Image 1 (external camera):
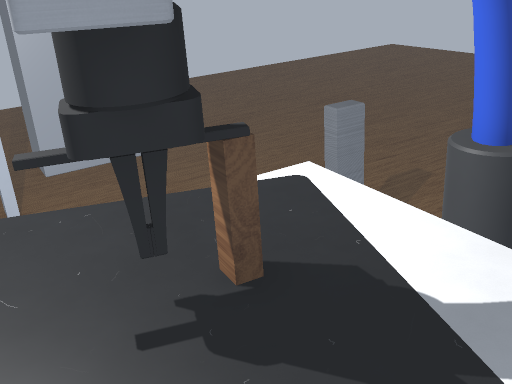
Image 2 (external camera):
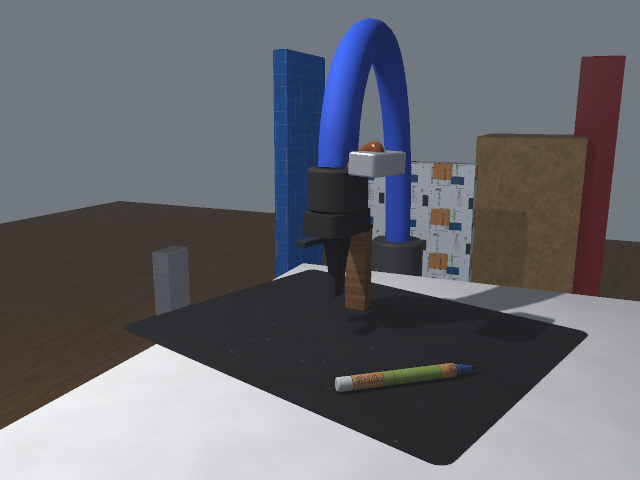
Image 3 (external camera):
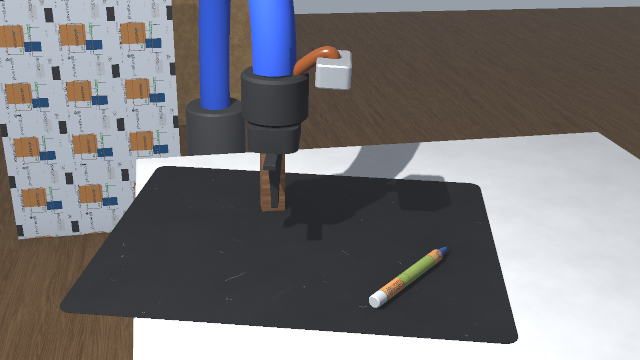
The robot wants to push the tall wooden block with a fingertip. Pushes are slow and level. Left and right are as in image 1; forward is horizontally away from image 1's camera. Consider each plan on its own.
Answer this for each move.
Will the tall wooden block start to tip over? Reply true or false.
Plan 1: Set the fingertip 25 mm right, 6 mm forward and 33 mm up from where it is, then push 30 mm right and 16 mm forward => true
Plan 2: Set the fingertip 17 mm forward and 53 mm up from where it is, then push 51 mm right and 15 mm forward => true
